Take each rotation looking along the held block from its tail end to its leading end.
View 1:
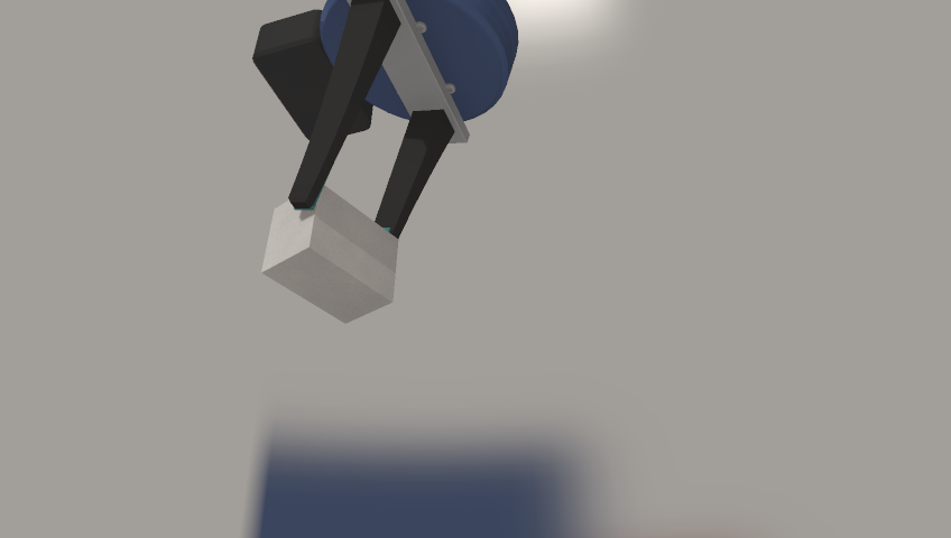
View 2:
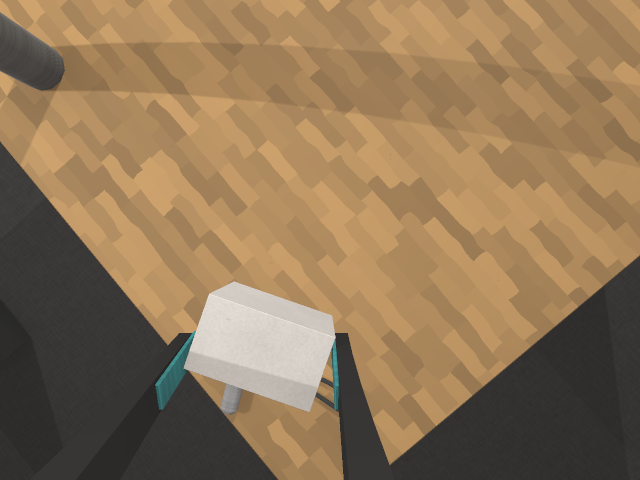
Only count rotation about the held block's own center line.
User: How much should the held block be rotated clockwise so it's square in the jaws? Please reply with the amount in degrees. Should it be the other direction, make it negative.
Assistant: -19
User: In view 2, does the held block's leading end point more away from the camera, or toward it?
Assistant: away
